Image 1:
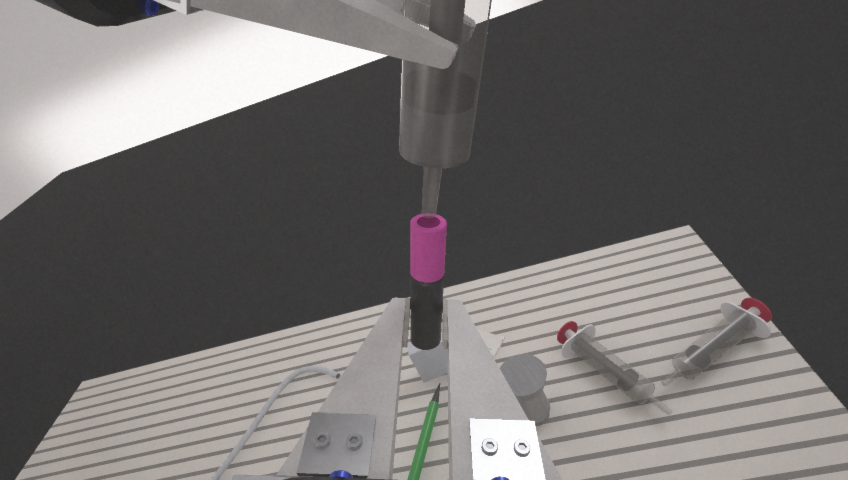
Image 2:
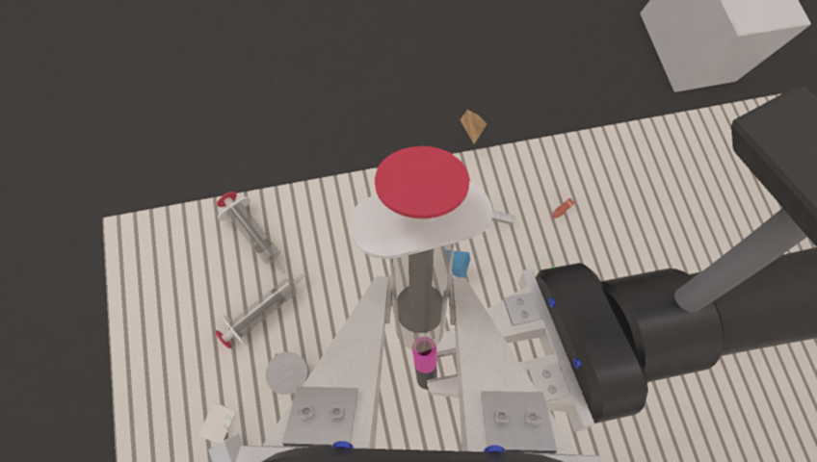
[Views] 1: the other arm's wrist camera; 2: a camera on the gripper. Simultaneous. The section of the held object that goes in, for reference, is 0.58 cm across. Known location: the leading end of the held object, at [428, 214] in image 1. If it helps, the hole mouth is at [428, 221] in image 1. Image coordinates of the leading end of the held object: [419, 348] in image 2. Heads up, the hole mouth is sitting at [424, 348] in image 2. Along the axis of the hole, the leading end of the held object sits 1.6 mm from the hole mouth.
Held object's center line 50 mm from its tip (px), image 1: [443, 55]
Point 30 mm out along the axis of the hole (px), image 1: [430, 132]
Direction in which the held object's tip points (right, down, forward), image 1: [-0.07, 0.80, 0.60]
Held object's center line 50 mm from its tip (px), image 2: [420, 296]
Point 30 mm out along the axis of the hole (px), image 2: [422, 324]
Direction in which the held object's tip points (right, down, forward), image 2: [0.01, 0.61, 0.79]
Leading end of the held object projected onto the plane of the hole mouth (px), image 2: [419, 349]
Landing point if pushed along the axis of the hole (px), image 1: [428, 218]

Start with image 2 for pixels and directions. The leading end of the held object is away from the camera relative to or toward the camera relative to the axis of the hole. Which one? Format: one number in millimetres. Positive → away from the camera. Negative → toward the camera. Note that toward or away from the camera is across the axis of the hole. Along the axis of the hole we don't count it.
-0.3

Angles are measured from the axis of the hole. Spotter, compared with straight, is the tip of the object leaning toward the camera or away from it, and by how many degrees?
Toward the camera, 3°

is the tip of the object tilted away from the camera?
no

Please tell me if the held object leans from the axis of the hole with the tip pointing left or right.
Left

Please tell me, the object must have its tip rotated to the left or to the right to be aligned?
To the right.

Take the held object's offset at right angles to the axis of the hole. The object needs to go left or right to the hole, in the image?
Right

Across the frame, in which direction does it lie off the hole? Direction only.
left

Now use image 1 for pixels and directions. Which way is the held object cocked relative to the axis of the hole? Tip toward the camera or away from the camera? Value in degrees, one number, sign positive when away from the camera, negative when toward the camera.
3

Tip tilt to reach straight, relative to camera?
3° toward the camera.
